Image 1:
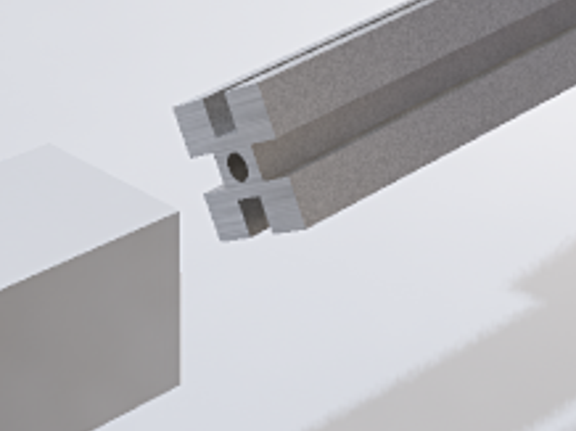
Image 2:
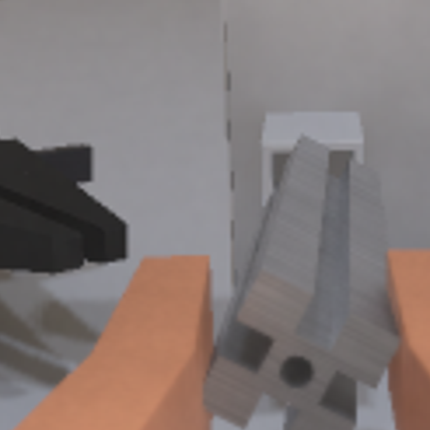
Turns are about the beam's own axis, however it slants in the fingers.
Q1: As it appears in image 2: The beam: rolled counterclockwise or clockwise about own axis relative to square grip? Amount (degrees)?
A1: clockwise, 28.1 deg
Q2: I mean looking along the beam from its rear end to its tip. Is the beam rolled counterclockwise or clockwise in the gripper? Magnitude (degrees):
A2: clockwise, 28.1 deg
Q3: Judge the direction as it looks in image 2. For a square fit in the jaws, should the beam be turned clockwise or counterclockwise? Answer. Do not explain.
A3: counterclockwise
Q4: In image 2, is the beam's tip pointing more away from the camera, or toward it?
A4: away
